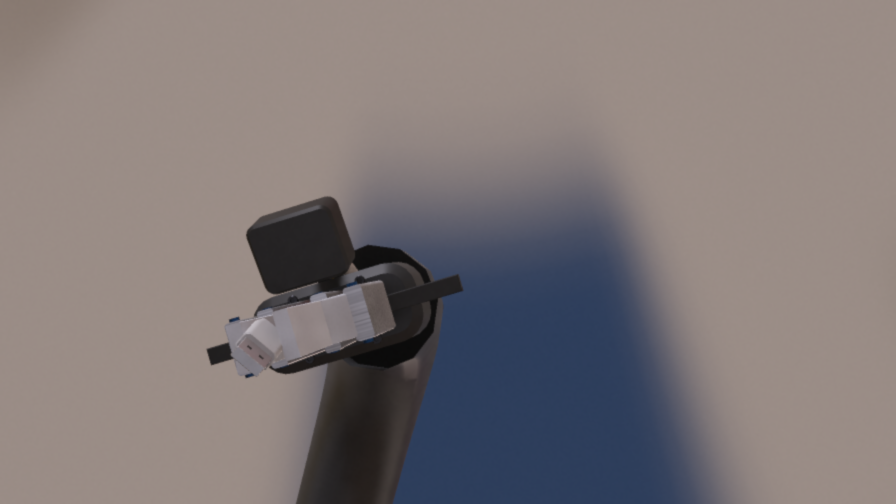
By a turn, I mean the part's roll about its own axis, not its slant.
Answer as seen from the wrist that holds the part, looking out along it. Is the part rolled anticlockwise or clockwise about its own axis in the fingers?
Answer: clockwise
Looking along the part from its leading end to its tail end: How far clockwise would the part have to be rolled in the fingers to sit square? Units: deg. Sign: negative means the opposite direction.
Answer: 31
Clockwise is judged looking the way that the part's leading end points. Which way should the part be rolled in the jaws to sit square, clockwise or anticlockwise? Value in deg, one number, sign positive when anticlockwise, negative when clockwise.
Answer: 31
